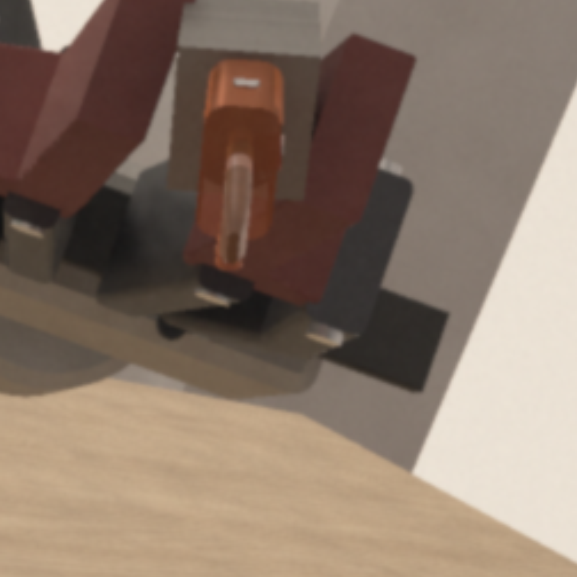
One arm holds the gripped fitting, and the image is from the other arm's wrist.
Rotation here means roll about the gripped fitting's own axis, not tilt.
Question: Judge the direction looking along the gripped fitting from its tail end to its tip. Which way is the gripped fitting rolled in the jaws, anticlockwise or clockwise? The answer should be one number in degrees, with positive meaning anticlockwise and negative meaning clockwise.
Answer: -17
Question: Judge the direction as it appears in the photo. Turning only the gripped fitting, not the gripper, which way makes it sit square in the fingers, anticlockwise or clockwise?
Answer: clockwise
